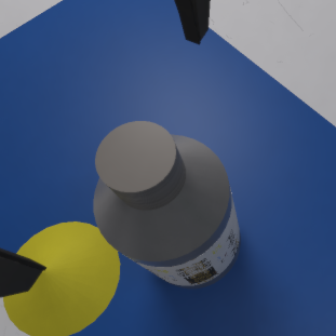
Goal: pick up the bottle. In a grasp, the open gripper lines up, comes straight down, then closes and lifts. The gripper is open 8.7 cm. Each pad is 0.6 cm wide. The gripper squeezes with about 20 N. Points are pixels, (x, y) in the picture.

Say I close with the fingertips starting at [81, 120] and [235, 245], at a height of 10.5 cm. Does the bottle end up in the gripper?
Yes.
